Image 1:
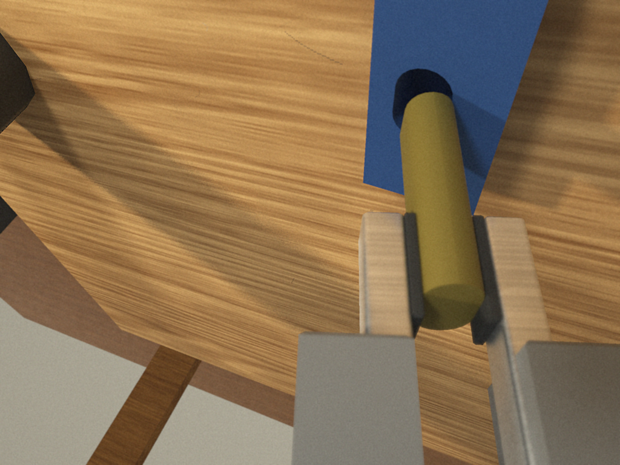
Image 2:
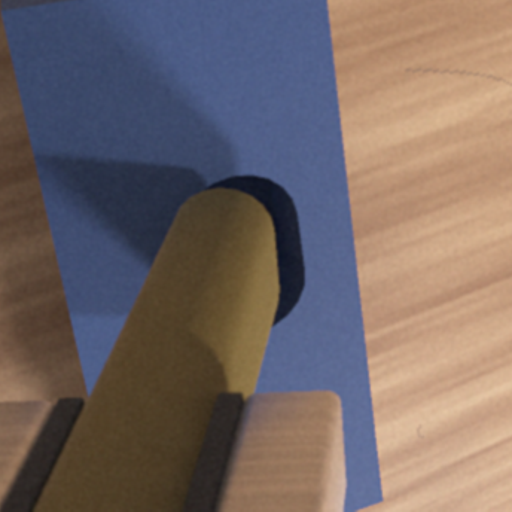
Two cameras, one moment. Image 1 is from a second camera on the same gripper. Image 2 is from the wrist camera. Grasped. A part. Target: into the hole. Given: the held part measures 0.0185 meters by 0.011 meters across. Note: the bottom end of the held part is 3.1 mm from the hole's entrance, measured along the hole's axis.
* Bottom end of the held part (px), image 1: (425,123)
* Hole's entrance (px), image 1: (421,106)
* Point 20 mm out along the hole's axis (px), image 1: (394,165)
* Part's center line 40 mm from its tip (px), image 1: (443,269)
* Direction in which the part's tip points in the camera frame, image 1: [0.04, -0.82, 0.57]
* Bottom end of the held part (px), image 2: (227,261)
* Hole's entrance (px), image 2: (244,257)
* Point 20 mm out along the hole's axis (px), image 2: (284,349)
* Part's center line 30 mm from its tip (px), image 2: (161,444)
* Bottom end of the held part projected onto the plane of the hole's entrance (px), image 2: (222,248)
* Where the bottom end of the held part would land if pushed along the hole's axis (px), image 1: (429,114)

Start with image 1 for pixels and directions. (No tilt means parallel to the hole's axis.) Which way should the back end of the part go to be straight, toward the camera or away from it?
Away from the camera, by 4°.

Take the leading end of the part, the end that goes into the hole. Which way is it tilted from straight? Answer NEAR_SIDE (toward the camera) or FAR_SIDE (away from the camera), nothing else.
FAR_SIDE

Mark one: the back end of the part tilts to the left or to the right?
right

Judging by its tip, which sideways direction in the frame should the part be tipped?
Right

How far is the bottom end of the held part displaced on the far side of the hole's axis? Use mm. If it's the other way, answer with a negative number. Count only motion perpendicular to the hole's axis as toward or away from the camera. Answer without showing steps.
1.4

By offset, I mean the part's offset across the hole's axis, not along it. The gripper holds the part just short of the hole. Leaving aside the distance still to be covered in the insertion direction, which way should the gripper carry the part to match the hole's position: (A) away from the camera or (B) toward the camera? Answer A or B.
B

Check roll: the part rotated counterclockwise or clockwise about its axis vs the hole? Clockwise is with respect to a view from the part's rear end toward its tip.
Clockwise

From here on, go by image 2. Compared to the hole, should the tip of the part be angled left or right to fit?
Left.
